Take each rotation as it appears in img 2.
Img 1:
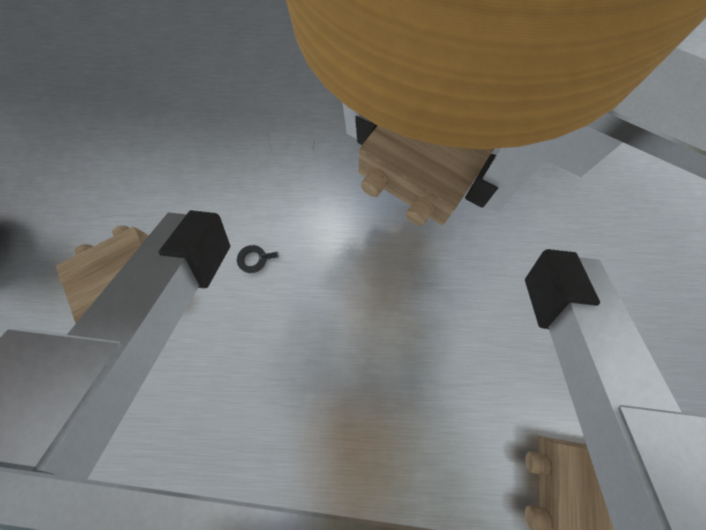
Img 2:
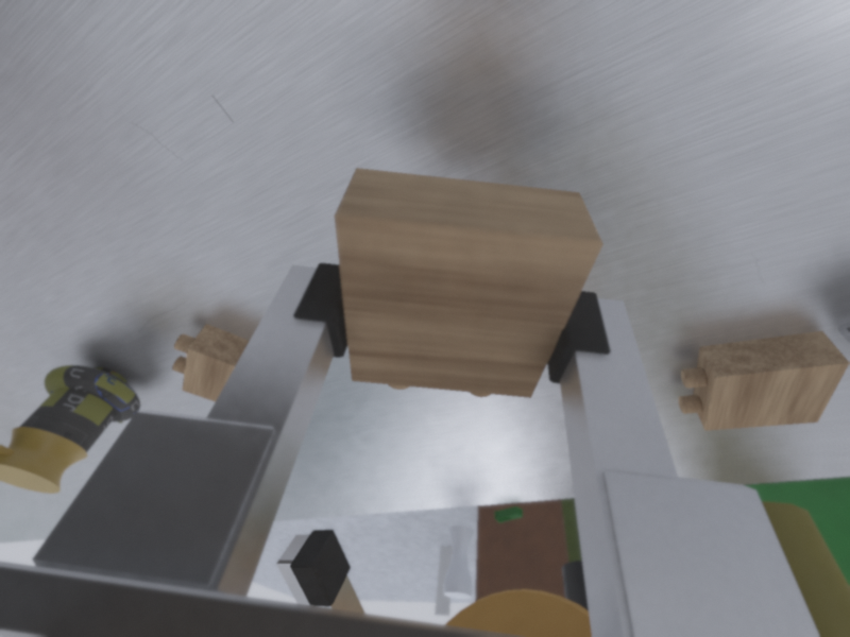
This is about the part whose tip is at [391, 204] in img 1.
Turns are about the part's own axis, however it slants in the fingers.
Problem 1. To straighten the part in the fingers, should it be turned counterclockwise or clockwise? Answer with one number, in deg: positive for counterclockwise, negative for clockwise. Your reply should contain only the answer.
-3

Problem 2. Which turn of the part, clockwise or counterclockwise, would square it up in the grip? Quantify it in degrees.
Clockwise, 3°

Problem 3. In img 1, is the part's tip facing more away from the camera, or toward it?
Toward
